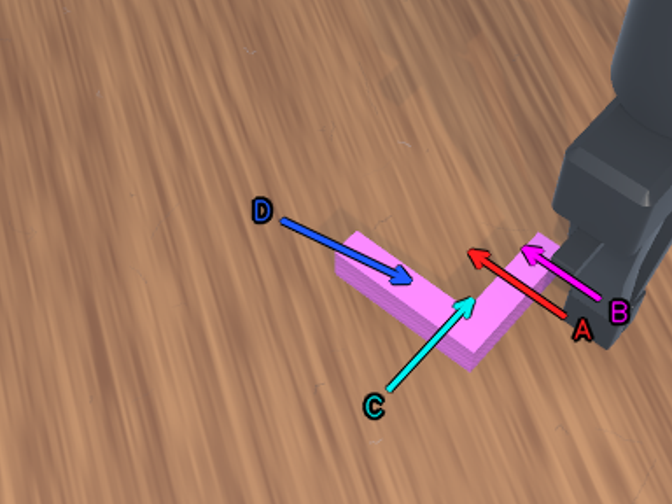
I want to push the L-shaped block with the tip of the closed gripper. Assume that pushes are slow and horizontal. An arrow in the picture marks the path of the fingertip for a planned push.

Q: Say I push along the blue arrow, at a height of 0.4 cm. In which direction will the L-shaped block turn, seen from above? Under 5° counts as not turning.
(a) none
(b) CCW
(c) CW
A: a
